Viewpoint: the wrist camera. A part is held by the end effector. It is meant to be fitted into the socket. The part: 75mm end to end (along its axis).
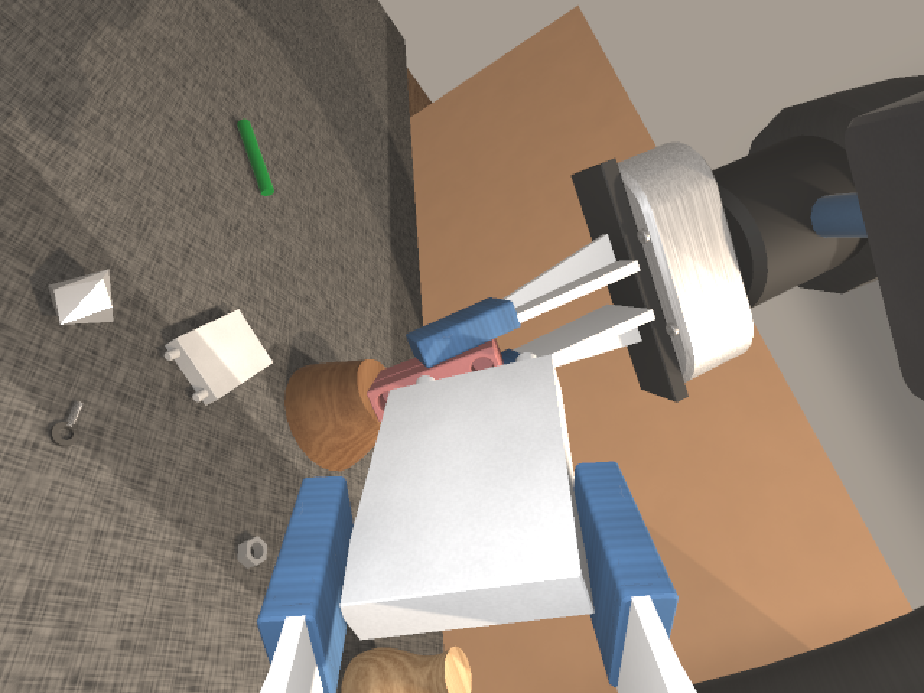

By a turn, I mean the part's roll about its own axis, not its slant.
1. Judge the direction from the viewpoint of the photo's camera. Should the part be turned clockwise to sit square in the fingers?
yes
